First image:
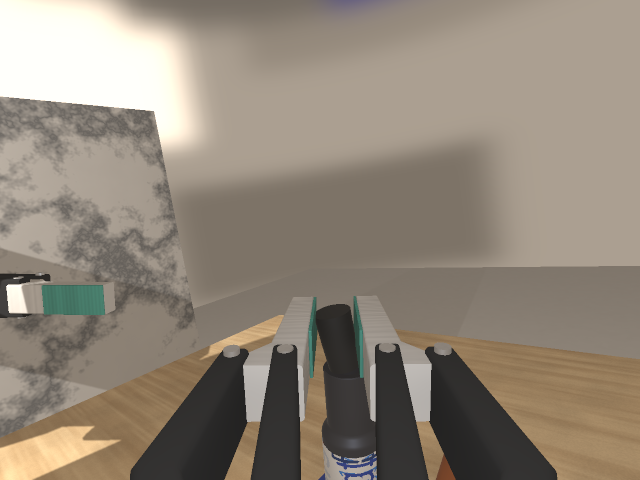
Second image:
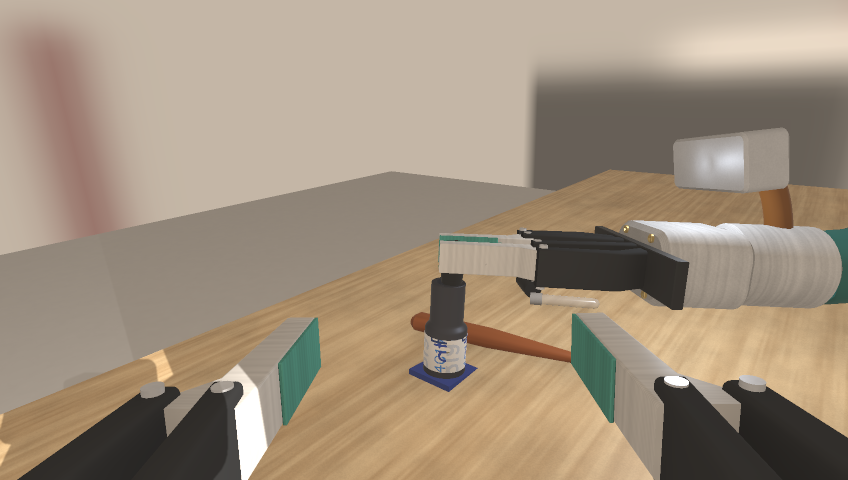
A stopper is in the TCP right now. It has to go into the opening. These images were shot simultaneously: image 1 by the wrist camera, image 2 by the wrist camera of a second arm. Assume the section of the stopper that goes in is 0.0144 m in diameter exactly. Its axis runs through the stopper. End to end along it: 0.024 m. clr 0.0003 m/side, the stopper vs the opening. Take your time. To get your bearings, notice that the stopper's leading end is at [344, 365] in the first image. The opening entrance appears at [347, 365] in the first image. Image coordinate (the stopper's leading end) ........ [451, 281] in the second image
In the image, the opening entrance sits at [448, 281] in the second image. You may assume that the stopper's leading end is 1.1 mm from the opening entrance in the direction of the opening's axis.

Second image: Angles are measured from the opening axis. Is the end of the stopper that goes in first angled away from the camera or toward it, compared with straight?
away
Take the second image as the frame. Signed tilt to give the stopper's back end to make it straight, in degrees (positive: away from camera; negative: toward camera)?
+8.3°
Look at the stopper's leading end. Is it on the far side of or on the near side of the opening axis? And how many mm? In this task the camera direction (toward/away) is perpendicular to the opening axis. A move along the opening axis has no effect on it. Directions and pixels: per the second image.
1.5 mm to the near side
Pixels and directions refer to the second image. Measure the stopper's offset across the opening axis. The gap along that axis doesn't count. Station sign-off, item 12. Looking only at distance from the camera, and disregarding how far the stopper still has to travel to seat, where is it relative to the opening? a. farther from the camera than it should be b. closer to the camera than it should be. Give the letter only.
b
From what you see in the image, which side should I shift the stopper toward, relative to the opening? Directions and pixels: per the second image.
The left
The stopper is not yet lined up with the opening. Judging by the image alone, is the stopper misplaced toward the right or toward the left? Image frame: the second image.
Toward the right
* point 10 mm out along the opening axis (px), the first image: [346, 343]
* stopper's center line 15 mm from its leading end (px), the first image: [336, 331]
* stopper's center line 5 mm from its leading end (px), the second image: [452, 273]
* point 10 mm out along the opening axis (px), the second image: [449, 266]
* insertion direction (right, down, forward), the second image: [-0.04, 0.97, 0.22]
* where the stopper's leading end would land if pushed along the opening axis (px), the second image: [451, 282]
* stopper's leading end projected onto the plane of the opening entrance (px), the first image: [344, 367]
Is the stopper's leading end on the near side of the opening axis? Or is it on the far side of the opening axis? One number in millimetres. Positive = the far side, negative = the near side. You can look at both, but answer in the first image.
-1.7
